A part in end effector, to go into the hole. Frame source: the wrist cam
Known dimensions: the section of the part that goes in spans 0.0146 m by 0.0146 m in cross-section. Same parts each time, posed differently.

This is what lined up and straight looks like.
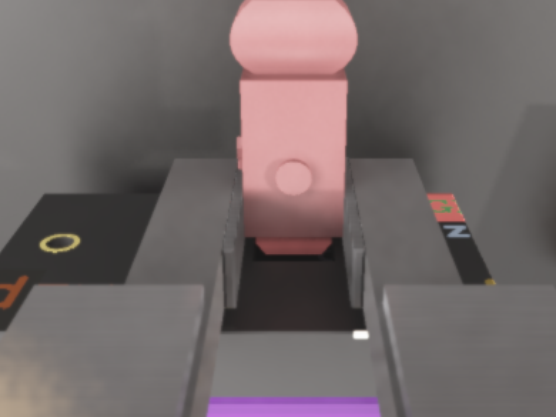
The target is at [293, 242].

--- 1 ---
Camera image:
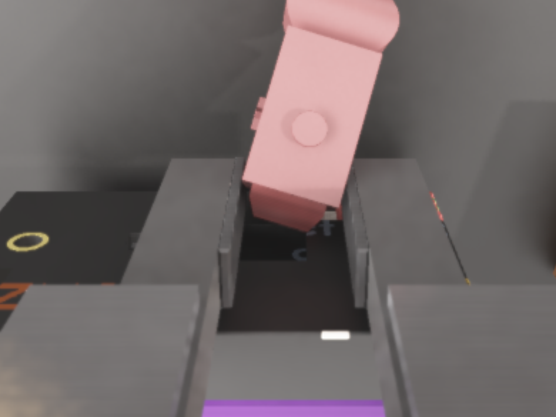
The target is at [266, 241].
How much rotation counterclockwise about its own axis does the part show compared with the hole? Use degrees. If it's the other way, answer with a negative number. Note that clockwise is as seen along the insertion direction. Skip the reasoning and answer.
0

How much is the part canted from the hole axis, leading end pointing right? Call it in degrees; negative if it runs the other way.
-17

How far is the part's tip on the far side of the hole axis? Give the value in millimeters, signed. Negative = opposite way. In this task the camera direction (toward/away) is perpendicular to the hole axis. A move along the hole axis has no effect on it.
-0.6

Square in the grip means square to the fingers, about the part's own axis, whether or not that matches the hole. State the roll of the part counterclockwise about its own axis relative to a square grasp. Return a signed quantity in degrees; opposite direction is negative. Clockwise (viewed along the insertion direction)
4
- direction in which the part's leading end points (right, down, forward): [-0.28, 0.96, -0.09]

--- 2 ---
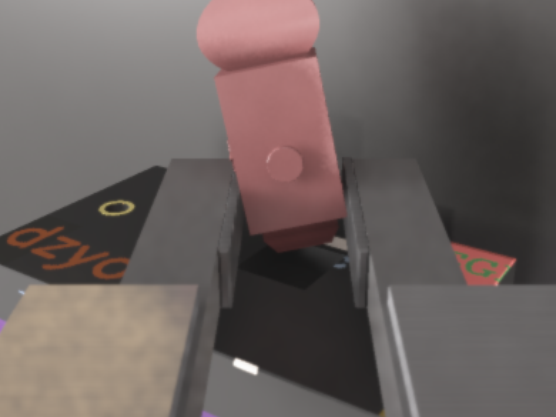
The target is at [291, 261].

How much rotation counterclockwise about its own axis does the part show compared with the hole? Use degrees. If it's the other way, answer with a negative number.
33

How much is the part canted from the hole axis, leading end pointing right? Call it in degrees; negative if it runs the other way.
12

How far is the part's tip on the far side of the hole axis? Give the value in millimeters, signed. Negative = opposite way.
3.9

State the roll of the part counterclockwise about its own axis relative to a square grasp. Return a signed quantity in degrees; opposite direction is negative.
-1
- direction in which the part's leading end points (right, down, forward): [0.20, 0.95, 0.26]

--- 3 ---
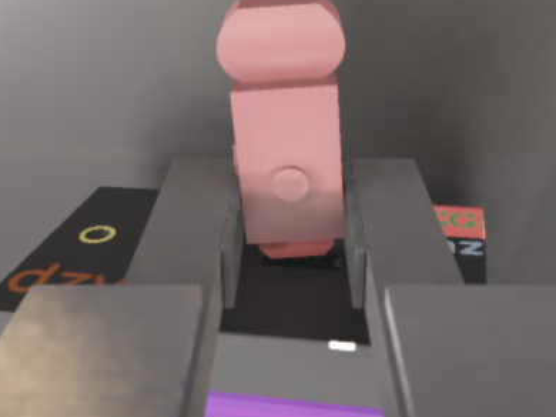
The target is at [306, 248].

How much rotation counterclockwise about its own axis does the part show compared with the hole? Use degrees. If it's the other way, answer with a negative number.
11

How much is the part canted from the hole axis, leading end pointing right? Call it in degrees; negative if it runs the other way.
2

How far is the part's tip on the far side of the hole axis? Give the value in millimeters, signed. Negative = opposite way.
-4.9

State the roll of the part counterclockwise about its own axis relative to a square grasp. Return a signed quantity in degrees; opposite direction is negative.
0
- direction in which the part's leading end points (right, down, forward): [0.07, 0.90, 0.43]

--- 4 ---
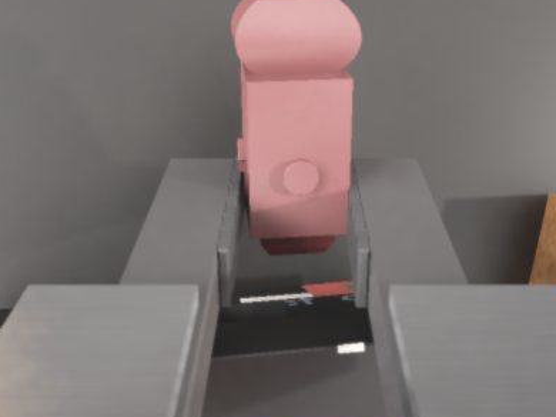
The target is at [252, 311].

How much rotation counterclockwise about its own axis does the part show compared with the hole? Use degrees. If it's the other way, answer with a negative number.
-3

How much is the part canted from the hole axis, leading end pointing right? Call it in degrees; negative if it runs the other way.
-2

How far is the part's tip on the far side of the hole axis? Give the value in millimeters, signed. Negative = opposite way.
3.0

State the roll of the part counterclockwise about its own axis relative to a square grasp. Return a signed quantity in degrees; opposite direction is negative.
7
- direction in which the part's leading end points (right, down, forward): [0.00, 0.92, 0.38]

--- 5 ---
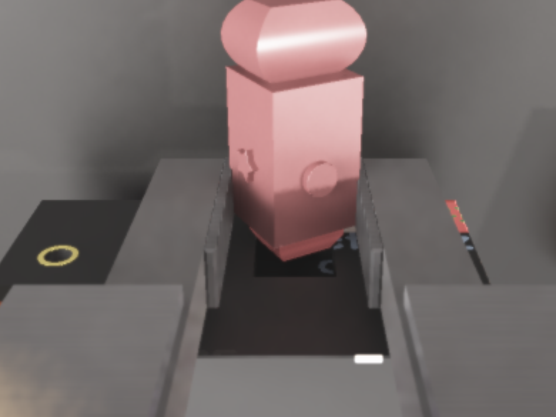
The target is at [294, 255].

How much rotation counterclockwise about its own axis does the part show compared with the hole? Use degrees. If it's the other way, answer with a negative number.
30

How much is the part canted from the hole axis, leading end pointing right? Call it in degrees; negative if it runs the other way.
0

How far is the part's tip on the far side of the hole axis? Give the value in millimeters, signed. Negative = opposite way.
3.2

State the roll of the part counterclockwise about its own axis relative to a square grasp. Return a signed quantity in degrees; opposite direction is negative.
30
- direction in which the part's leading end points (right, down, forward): [0.00, 0.91, 0.42]

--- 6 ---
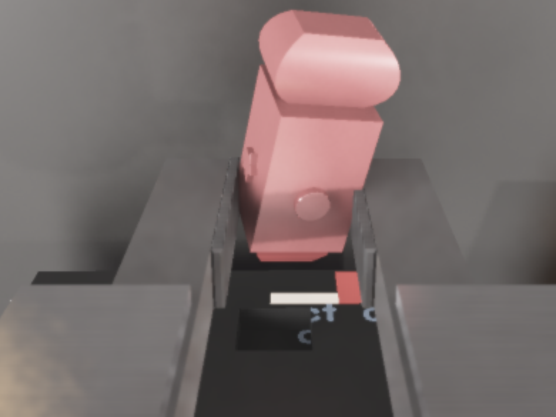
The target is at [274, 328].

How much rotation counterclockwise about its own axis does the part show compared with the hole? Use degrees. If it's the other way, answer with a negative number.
14

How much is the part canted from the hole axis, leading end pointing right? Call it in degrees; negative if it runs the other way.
-11

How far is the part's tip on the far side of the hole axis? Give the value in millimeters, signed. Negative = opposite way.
1.0

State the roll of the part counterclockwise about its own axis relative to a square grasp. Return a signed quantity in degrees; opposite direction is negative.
13
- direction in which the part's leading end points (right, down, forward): [-0.20, 0.80, 0.56]

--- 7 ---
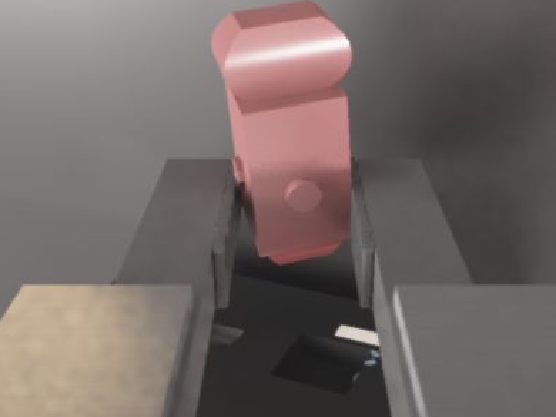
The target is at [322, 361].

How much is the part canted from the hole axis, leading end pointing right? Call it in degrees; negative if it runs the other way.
4

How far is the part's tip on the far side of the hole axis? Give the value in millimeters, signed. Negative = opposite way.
11.3

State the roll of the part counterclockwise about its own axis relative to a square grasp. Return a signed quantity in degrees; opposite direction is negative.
14
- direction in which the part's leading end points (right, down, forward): [0.08, 0.84, 0.53]
